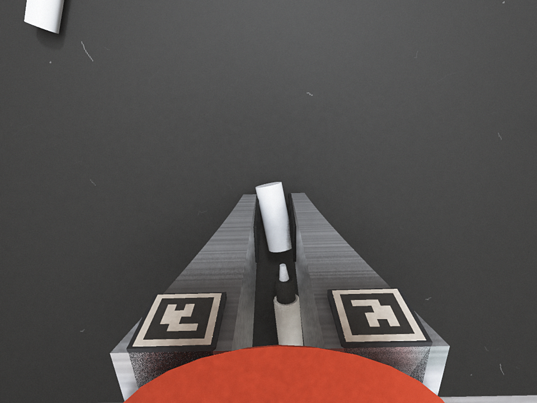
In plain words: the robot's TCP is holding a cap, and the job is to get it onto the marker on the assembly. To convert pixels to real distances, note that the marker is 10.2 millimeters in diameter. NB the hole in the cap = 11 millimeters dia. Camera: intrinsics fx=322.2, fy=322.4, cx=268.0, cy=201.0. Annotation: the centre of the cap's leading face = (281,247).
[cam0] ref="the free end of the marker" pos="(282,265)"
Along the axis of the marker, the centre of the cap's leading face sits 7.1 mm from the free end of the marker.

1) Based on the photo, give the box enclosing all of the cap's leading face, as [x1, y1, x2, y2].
[269, 243, 294, 252]

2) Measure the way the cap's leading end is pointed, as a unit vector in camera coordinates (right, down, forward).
[0.20, 0.97, 0.16]

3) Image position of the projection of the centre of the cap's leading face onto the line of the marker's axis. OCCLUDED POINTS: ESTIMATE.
(281,252)

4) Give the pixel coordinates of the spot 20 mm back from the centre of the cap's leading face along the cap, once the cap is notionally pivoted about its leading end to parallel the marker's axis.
(277,211)

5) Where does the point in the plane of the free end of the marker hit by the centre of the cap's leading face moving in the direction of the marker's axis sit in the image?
(282,260)

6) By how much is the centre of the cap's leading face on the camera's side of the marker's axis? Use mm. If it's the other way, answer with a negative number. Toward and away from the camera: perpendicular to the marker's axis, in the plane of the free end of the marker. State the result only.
-5.4

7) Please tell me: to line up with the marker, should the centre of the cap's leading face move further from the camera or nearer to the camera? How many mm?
5.4 mm nearer

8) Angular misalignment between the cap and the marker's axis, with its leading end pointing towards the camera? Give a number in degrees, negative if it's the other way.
8

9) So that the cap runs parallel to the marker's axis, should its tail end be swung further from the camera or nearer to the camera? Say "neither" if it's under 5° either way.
nearer

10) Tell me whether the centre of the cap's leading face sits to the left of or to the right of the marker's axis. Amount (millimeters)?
0.4 mm right
